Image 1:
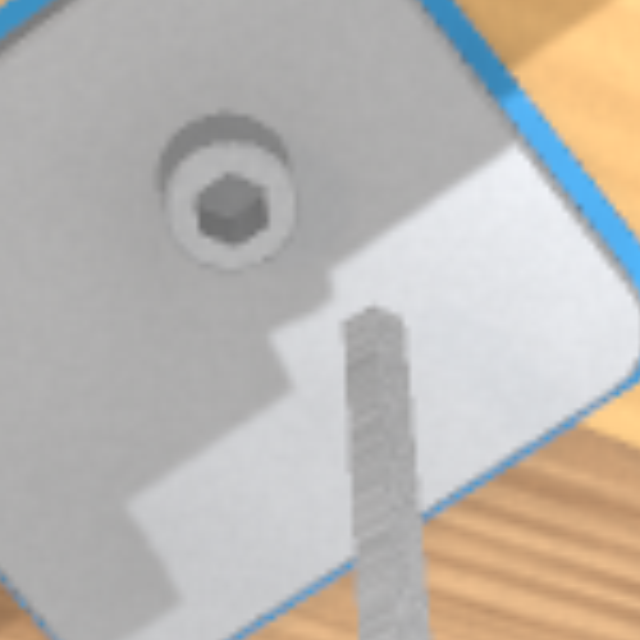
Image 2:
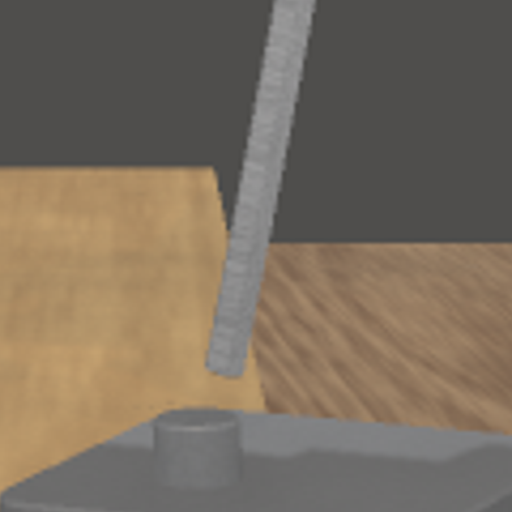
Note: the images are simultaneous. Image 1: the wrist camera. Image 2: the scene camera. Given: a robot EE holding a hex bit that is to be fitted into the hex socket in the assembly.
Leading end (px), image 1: (374, 331)
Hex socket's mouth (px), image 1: (232, 210)
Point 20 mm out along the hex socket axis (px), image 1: (264, 349)
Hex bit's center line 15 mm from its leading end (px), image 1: (385, 497)
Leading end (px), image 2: (223, 372)
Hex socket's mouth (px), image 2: (196, 416)
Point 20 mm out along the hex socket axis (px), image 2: (185, 198)
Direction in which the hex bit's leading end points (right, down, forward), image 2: [-0.16, 0.98, 0.14]
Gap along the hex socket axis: 1.6 mm
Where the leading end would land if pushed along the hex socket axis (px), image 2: (224, 390)
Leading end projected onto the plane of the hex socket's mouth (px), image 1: (370, 320)

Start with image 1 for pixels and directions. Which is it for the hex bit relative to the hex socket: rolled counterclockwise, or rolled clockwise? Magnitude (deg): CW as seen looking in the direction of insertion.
0 degrees

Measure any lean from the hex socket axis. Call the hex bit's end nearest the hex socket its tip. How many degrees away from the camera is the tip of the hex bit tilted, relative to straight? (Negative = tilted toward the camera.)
-10°

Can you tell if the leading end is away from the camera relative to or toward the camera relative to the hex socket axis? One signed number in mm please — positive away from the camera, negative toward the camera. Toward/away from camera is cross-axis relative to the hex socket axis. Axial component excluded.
8.7

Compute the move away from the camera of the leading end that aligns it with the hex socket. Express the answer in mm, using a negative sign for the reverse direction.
-8.7
